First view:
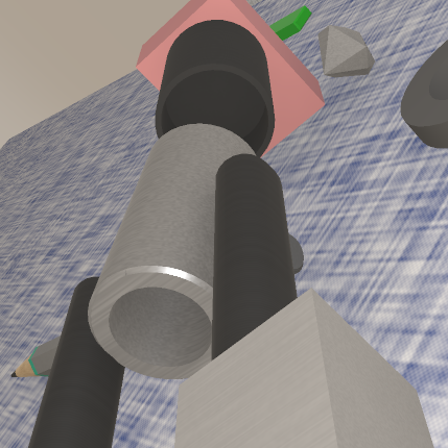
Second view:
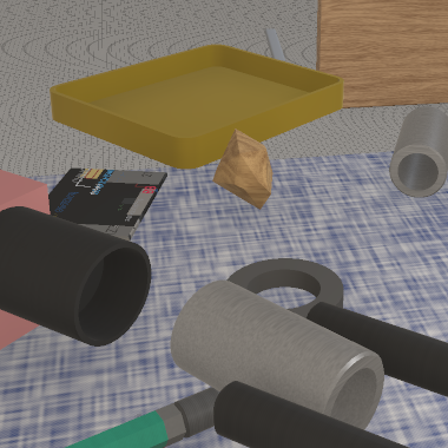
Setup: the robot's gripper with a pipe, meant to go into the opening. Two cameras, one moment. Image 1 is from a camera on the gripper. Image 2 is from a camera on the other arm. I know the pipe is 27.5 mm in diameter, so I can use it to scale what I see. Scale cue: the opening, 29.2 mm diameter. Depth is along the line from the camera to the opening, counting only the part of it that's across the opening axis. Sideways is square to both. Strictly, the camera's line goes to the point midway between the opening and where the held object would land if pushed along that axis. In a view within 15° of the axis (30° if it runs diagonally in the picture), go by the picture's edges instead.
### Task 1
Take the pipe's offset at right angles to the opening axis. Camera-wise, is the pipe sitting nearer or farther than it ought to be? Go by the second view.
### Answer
nearer
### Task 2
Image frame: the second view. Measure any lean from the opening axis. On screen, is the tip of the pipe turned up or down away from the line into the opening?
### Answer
up
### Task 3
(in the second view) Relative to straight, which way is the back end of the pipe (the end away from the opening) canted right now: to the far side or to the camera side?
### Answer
Camera side
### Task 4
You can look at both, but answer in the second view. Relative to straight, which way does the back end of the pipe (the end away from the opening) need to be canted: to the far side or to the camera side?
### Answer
Far side
